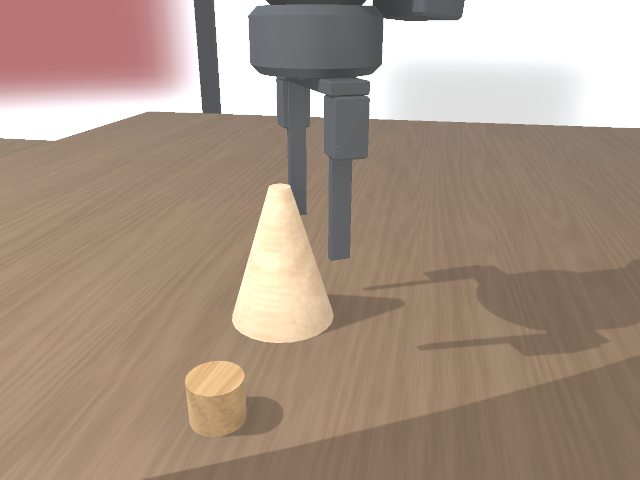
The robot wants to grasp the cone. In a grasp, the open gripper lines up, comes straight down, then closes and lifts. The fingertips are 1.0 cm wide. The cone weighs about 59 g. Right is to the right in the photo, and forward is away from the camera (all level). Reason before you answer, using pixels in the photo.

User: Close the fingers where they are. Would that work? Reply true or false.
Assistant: Open fingertips: (298, 215) and (337, 256)
Their height above the table: 5.6 cm
Way in: clear.
The fingers overlap it by 0.7 cm from their tips.
They only catch its edge, so the first finger pushes it aside.
Answer: false
